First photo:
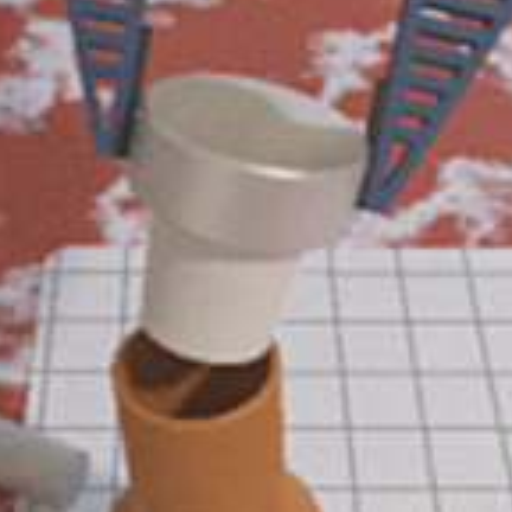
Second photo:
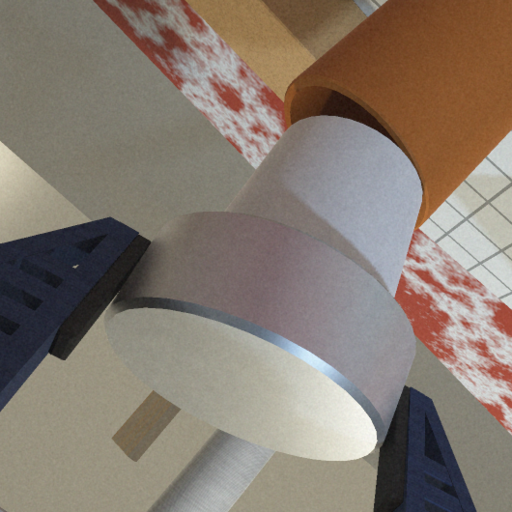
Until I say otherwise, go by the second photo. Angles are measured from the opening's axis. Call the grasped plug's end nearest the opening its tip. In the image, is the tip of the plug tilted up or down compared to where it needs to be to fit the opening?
up
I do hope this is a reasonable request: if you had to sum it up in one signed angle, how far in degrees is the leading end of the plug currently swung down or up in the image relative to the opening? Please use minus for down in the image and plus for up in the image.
+14.8°
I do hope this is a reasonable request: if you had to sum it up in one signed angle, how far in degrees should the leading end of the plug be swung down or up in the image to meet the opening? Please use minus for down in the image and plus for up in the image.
-14.8°
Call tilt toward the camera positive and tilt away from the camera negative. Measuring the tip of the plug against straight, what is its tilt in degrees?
-14.1°
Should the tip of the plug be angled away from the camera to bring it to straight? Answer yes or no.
no
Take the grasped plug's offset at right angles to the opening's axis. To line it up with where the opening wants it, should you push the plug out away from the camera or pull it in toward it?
Push out
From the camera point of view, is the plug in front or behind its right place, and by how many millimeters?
In front, 5.6 mm
